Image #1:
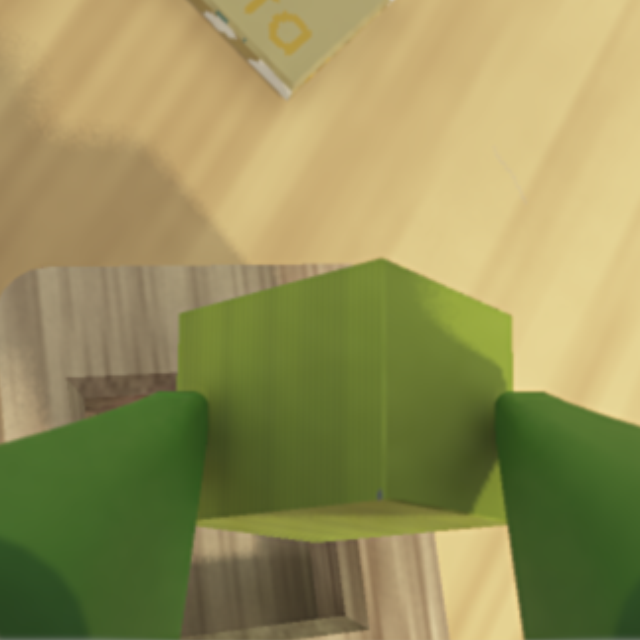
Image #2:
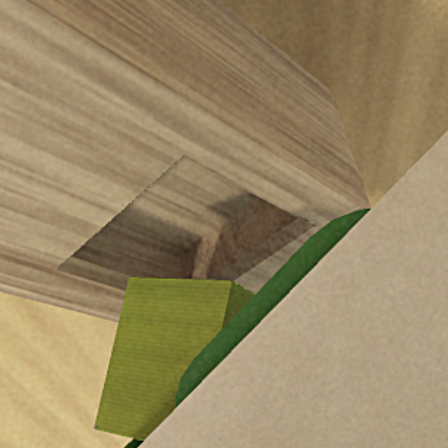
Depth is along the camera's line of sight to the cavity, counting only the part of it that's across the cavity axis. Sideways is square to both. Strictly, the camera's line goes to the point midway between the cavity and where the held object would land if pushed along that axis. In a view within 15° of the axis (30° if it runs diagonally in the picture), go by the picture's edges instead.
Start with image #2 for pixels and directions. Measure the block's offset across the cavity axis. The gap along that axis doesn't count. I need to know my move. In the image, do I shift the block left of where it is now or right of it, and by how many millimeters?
Left of it, 2.3 mm
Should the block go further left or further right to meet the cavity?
left
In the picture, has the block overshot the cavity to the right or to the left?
It has overshot to the right.
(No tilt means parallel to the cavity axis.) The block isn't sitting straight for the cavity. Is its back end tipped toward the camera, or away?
Away
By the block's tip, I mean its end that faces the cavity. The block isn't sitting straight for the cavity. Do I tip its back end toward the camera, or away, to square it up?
Toward
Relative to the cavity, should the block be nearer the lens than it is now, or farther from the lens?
Nearer
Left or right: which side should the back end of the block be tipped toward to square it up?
Right
